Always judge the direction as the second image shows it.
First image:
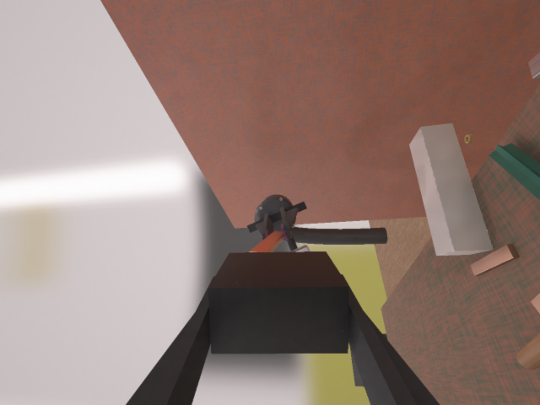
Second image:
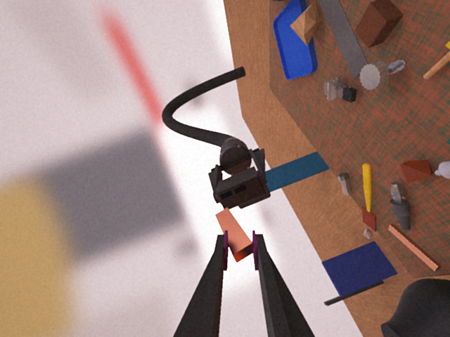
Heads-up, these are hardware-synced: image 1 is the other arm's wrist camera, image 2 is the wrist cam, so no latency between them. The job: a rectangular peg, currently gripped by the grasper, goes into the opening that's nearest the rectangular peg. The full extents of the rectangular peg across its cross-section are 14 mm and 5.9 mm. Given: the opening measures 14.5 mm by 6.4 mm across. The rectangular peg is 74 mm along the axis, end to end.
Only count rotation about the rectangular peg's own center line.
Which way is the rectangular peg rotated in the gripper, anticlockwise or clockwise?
Anticlockwise
